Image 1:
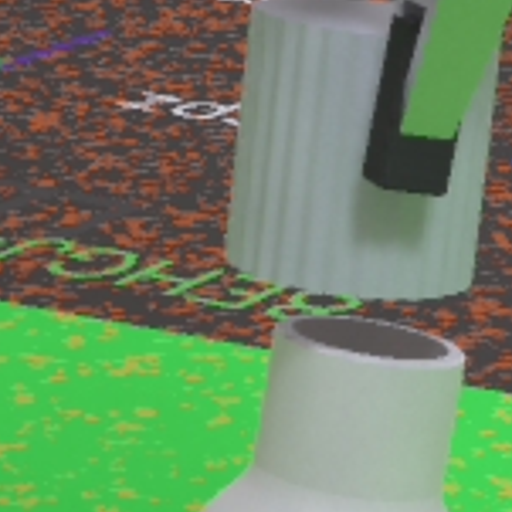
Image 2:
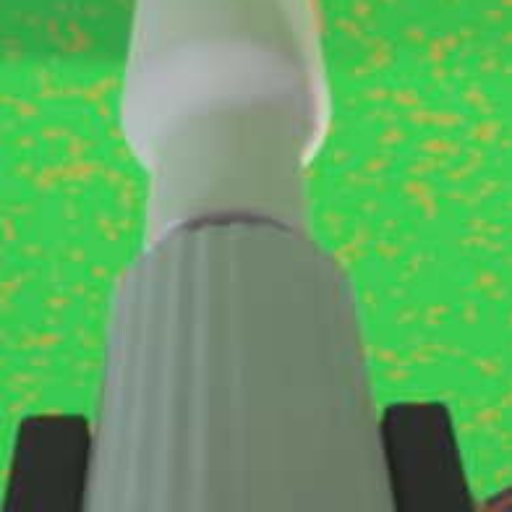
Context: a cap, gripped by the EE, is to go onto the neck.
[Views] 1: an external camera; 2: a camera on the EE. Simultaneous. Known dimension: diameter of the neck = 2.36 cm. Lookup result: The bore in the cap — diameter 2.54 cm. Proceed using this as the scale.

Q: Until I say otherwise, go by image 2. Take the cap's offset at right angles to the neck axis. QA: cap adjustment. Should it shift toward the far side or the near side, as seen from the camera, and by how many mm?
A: Far side, 4 mm

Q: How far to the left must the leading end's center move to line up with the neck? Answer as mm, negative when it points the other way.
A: 0

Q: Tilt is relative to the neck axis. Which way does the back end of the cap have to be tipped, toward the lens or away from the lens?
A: Away from the lens

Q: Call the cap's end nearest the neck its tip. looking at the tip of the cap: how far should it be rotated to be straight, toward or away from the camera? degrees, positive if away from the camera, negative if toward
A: -3°
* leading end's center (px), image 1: (347, 268)
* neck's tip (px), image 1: (370, 338)
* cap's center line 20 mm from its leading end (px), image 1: (366, 105)
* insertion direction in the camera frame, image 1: [-0.17, 0.97, 0.18]
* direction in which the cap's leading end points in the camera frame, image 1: [-0.11, 0.97, 0.21]
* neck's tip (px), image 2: (229, 267)
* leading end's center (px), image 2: (233, 308)
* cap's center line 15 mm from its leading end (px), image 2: (236, 445)
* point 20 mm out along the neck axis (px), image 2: (232, 435)
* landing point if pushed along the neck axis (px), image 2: (232, 247)
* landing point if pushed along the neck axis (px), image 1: (336, 334)

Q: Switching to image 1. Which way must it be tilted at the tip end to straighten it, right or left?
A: left
